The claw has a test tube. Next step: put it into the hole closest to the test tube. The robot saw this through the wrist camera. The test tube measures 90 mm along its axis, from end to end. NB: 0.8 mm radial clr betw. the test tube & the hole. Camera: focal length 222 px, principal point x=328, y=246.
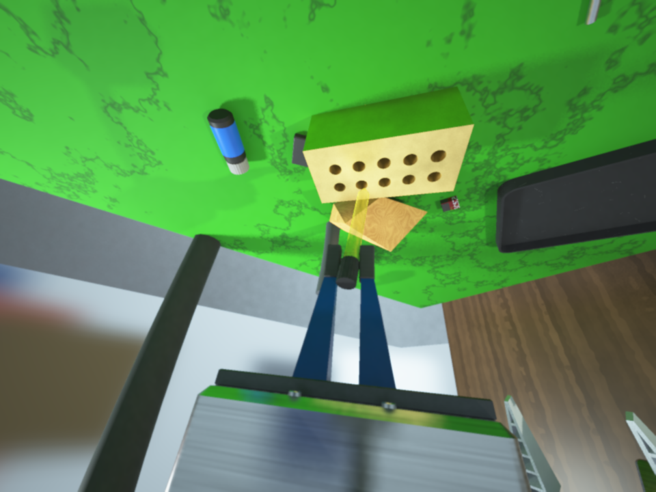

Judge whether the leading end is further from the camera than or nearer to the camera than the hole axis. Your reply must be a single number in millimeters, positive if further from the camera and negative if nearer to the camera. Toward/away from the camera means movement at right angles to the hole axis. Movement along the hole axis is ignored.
-5.0
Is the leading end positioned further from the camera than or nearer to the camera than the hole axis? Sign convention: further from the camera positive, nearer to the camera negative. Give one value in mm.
-5.0
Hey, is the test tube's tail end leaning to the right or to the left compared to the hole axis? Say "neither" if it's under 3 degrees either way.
left
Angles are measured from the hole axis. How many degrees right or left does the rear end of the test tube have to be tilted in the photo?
6° right.
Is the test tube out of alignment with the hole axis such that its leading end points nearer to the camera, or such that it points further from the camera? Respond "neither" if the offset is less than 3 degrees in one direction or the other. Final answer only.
further
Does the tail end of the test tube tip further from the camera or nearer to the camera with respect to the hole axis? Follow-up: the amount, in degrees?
nearer, 13 degrees
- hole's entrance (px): x=361, y=184
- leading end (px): x=364, y=189
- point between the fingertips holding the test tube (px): x=350, y=248
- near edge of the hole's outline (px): x=361, y=180
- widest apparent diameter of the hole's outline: 12 px
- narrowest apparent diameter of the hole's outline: 9 px
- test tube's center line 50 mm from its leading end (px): x=356, y=231
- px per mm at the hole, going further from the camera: 0.9
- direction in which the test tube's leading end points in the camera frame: [0.22, -0.70, 0.68]
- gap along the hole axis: 10.3 mm
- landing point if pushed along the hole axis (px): x=364, y=180
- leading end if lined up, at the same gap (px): x=361, y=194
